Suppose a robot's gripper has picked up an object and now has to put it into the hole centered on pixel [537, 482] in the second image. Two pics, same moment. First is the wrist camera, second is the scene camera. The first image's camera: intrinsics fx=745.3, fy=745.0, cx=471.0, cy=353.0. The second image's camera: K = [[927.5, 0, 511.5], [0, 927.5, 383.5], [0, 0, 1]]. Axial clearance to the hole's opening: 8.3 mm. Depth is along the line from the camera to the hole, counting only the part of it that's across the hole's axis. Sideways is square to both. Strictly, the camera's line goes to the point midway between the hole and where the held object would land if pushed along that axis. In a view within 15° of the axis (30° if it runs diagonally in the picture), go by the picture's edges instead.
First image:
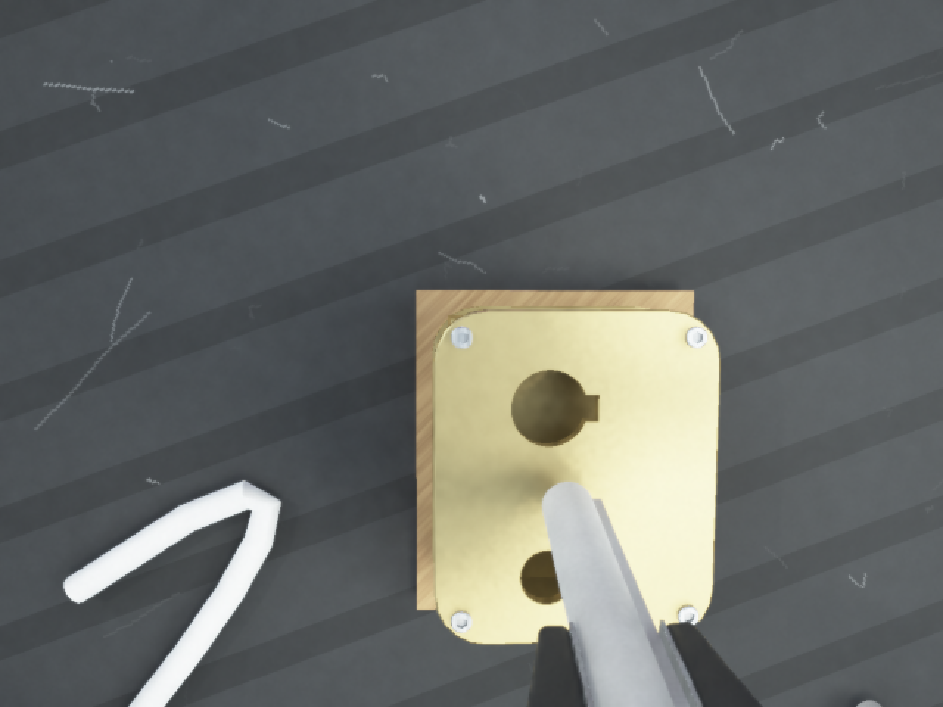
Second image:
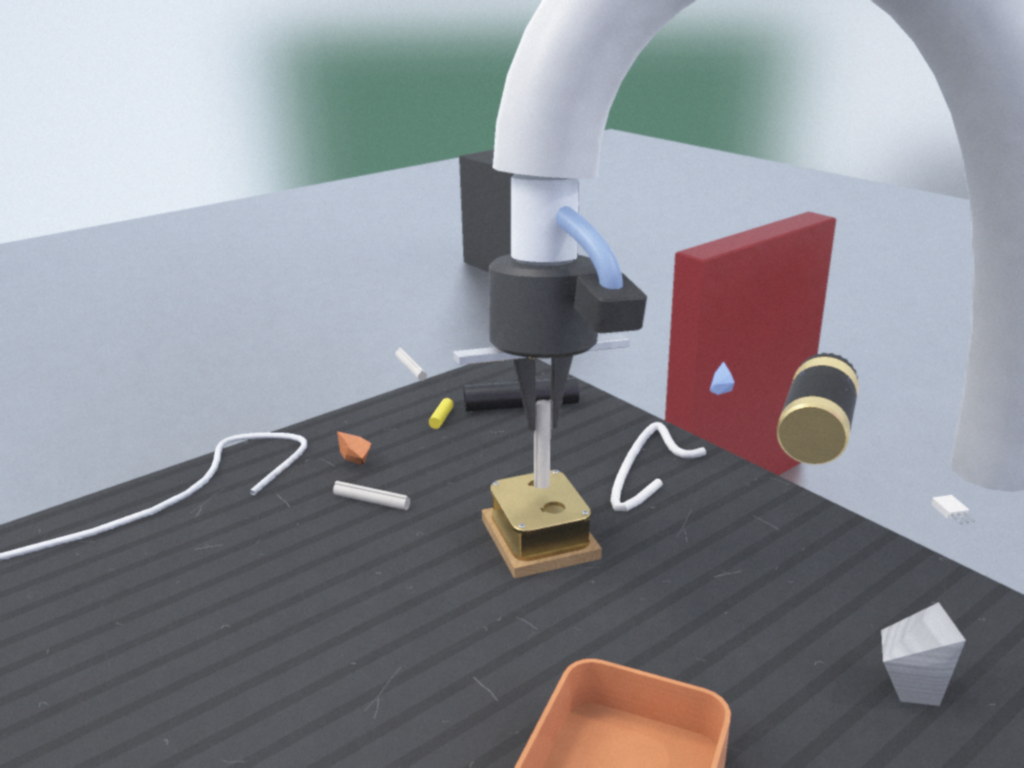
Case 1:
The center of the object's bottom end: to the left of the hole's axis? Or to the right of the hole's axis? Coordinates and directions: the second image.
right
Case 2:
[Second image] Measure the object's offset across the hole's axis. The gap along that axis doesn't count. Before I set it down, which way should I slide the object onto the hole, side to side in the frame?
Left
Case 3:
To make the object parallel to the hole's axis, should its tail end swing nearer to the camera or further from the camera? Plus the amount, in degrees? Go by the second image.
8 deg nearer
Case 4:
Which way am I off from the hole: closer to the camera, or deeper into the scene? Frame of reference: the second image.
Closer to the camera.
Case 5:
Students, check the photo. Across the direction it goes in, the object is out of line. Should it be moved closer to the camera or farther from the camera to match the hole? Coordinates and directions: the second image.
Farther
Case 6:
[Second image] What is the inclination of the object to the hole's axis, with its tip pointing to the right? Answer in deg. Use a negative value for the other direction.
-1
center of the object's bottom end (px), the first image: [567, 505]
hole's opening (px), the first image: [547, 578]
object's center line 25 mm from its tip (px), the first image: [587, 571]
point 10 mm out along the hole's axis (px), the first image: [556, 598]
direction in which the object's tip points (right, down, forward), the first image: [0.00, -0.22, 0.98]
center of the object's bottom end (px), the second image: [542, 485]
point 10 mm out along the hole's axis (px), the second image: [537, 471]
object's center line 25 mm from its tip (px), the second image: [543, 453]
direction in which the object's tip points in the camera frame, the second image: [0.00, 0.95, 0.31]
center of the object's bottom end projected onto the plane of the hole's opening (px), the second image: [542, 495]
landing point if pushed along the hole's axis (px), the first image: [559, 493]
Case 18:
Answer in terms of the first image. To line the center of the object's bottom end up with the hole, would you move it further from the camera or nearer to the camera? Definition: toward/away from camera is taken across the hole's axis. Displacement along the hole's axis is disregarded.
further
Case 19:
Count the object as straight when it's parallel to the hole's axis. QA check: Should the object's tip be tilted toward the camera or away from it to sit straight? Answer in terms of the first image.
The tip should be tilted 5° away from the camera.
